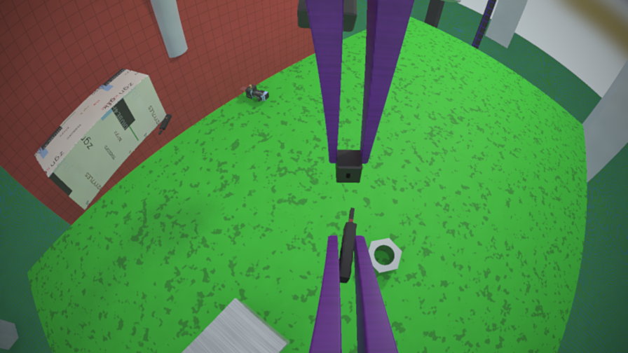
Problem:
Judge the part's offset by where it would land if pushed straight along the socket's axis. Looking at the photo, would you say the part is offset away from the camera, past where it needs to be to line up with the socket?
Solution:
No
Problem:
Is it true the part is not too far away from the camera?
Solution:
Yes
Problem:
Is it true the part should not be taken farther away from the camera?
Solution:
No
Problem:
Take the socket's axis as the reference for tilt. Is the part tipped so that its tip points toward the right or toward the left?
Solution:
Its tip points toward the right.
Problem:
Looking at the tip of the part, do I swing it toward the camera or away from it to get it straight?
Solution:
Away
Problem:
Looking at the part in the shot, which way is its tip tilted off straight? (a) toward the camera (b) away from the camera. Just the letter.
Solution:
a
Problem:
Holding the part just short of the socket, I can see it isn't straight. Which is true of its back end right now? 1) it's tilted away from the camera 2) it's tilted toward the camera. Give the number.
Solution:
1
